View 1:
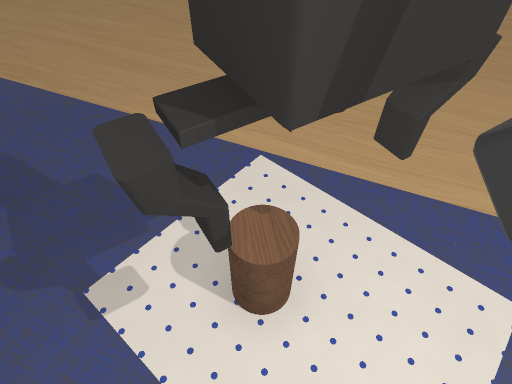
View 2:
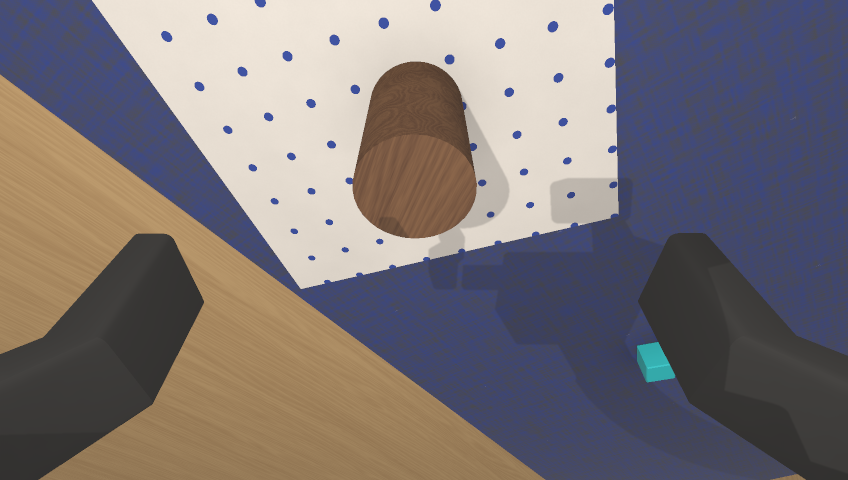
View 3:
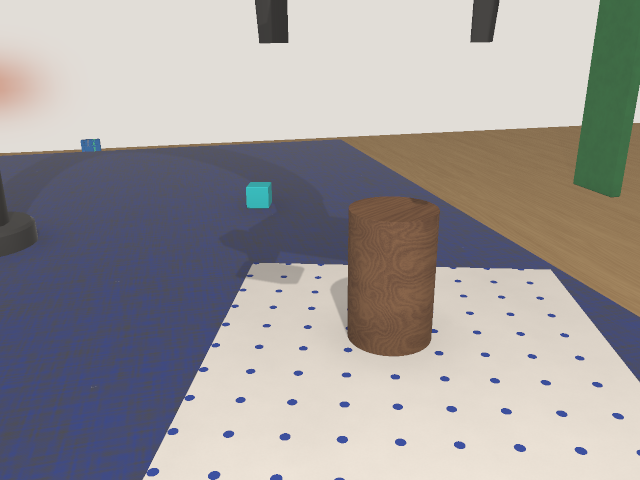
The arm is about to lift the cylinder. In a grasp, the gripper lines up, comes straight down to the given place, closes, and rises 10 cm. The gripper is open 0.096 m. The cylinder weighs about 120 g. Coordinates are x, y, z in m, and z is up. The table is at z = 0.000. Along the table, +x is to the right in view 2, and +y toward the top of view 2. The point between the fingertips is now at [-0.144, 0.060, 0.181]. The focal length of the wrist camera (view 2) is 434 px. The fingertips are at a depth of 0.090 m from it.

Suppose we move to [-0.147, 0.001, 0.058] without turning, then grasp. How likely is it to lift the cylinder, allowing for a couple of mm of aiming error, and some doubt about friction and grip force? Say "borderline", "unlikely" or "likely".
likely

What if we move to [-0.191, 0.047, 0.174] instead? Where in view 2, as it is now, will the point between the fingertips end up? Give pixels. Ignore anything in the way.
[225, 290]

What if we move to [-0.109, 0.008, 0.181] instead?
[544, 398]
